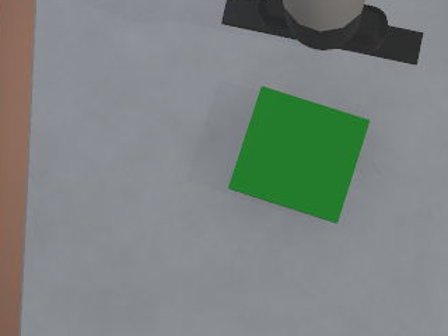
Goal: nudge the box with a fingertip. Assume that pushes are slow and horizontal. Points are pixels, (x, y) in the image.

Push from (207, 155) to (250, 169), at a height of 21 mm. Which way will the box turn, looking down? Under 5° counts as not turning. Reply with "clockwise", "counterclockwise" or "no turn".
counterclockwise
